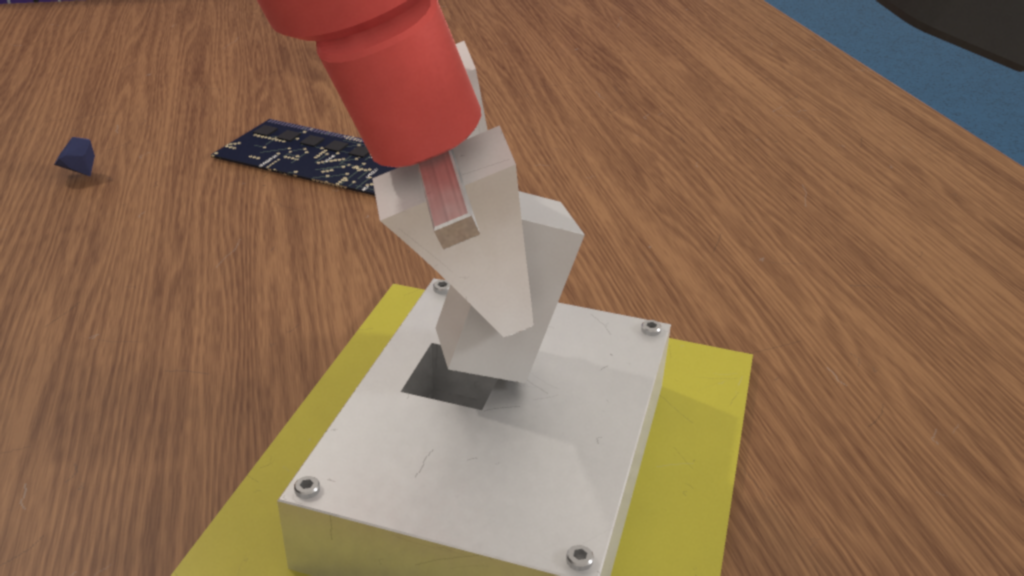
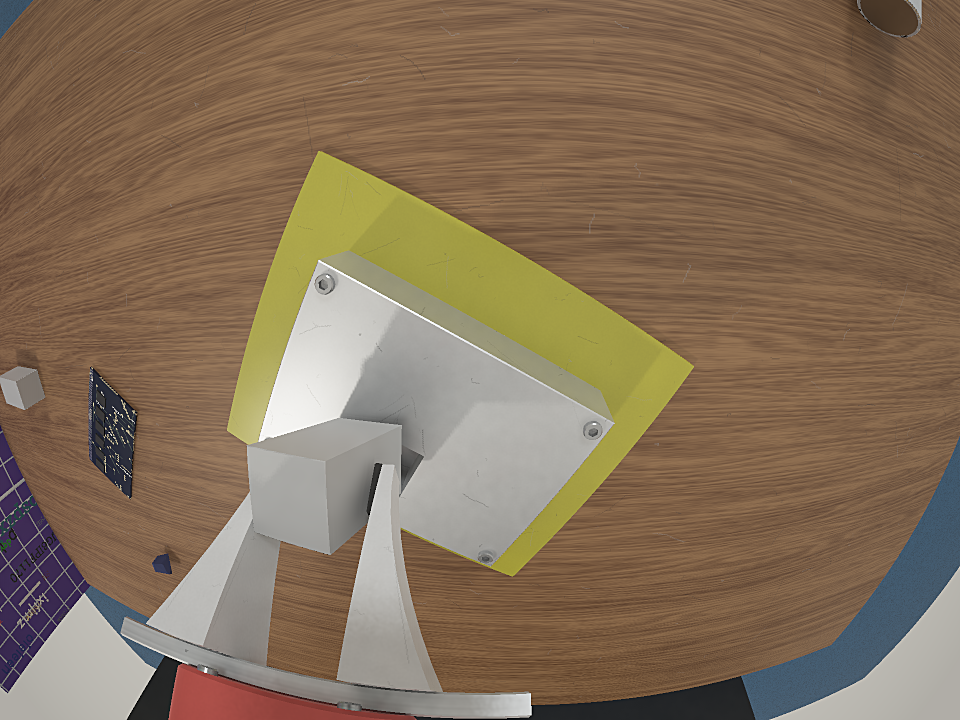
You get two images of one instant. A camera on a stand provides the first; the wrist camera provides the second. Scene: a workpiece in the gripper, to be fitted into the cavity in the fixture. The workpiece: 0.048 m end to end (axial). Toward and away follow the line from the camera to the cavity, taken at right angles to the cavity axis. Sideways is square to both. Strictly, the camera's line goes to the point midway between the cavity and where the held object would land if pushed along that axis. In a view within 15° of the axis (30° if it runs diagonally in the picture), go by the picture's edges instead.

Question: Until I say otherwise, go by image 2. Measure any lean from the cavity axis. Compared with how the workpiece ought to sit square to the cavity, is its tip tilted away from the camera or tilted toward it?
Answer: Away from the camera
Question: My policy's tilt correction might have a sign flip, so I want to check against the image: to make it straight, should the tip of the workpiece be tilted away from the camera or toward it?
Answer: The tip should be tilted toward the camera.
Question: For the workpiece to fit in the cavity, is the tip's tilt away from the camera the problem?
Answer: Yes
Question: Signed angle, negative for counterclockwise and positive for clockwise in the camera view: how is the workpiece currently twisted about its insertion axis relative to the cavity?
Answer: -28.8°
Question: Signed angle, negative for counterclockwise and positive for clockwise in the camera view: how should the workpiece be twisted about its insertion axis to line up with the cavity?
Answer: 28.8°
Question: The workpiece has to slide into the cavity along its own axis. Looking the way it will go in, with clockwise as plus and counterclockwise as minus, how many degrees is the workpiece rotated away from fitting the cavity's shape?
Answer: -28.8°
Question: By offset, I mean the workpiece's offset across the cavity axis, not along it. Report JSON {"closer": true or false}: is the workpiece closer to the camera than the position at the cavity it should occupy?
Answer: {"closer": true}
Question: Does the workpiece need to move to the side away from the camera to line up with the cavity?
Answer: Yes
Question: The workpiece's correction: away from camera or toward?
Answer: Away from the camera.
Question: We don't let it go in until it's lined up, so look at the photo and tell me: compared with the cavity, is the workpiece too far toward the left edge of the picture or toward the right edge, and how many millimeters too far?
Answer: Toward the left edge, 4.6 mm
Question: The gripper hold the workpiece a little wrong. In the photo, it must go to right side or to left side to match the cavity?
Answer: Right side
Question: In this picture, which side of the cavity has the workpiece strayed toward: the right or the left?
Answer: It has strayed toward the left.
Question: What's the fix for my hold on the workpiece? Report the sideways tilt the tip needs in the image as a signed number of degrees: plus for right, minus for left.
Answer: -14.9°
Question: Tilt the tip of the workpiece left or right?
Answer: Left
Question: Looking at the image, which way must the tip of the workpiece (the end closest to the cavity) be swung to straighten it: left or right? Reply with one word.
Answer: left
